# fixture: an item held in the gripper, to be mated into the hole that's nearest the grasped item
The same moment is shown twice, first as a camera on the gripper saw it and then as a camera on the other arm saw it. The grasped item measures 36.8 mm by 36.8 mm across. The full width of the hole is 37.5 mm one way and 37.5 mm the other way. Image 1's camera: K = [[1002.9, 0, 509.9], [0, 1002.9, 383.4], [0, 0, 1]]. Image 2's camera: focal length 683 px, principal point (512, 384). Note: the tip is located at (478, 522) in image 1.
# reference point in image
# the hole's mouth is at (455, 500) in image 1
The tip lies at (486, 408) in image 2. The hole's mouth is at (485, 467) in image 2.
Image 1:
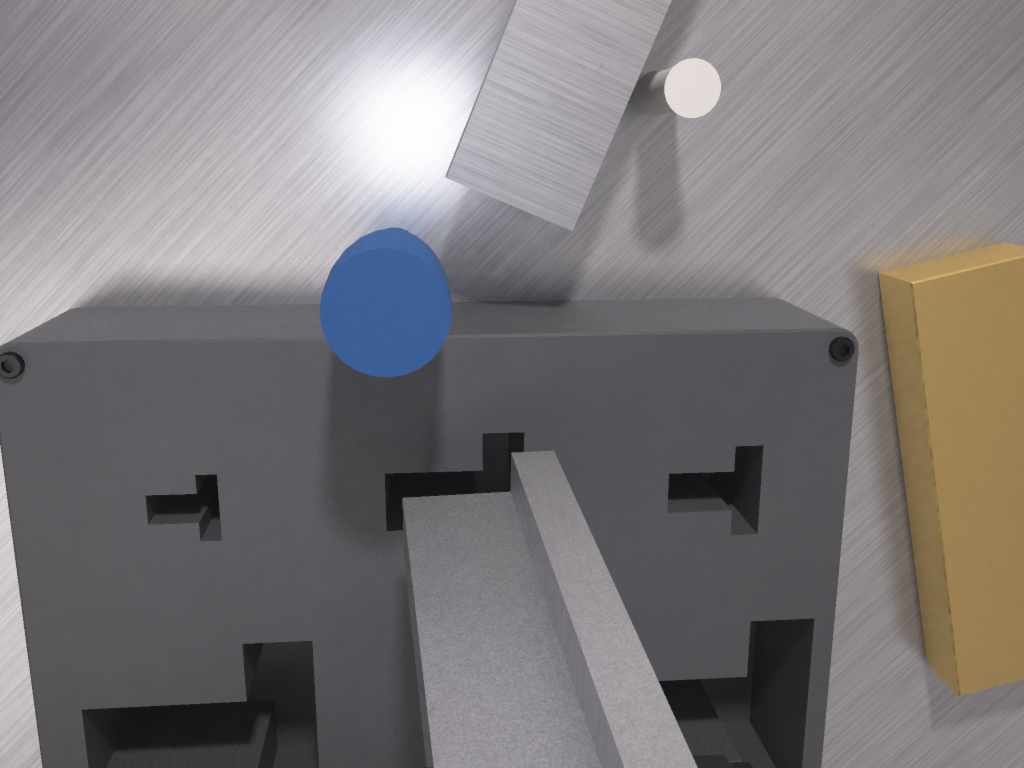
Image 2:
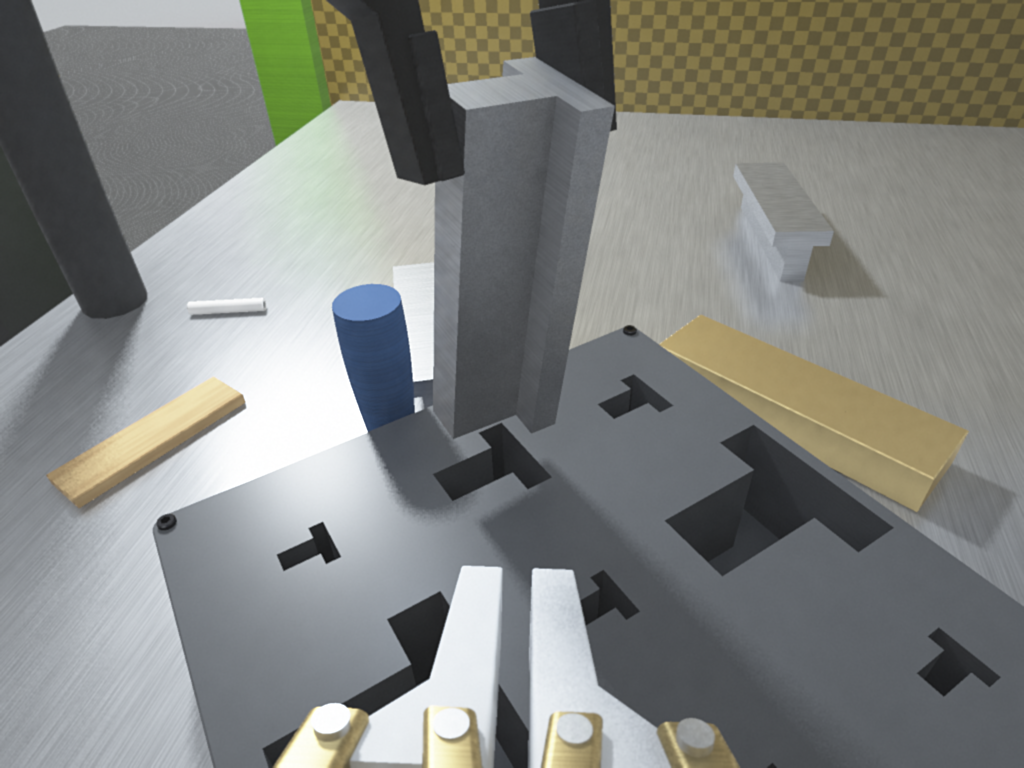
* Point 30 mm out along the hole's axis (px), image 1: (460, 544)
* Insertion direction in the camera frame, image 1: [-0.09, -0.25, 0.96]
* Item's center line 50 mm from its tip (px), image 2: (496, 299)
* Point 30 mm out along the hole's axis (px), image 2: (480, 409)
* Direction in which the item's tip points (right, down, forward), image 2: [-0.09, 0.72, 0.68]
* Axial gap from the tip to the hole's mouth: 25 mm
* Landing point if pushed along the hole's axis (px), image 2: (490, 456)
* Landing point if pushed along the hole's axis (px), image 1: (472, 486)
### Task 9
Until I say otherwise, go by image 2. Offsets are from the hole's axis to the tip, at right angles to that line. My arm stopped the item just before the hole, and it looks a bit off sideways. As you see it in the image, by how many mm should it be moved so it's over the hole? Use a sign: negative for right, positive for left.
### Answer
+2 mm
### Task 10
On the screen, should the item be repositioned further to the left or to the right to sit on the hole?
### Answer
It should be repositioned further to the left.
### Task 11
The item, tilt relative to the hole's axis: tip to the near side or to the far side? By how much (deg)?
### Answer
Far side, 5 degrees
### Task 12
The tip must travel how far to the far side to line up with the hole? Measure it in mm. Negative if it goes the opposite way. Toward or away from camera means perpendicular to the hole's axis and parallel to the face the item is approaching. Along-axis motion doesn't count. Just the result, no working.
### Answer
-6
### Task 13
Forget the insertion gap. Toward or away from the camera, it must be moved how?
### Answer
Toward the camera
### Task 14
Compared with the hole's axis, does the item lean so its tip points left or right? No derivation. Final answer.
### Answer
Left
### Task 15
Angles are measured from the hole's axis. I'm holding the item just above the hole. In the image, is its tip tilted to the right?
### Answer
No
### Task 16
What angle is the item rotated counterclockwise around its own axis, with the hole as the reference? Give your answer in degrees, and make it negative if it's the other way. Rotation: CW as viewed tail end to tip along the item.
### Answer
0
